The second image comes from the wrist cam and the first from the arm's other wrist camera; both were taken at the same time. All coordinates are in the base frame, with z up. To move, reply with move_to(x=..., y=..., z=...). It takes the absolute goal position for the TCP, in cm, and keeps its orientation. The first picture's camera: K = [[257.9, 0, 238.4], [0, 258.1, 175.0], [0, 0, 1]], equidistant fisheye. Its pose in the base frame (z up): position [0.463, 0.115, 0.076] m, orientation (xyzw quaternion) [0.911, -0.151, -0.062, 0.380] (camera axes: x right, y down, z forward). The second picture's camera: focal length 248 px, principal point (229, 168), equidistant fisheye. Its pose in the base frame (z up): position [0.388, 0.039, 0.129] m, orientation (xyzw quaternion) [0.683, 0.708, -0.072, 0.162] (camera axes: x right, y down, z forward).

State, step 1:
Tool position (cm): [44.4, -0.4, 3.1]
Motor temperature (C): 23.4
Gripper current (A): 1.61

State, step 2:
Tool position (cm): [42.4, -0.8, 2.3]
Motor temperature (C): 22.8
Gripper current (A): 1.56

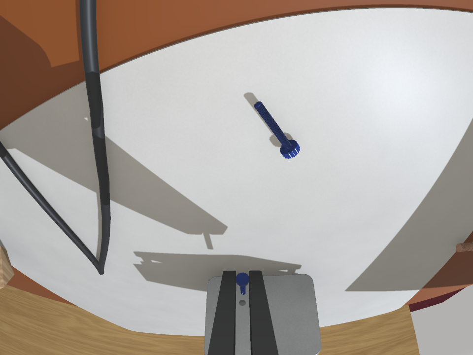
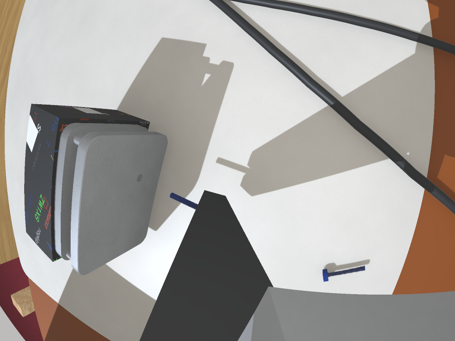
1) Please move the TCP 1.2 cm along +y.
move_to(x=42.4, y=0.4, z=2.3)

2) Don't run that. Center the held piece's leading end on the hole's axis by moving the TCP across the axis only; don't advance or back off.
move_to(x=42.3, y=-0.8, z=2.3)

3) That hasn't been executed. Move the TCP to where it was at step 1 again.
move_to(x=44.4, y=-0.4, z=3.1)

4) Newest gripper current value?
1.56 A
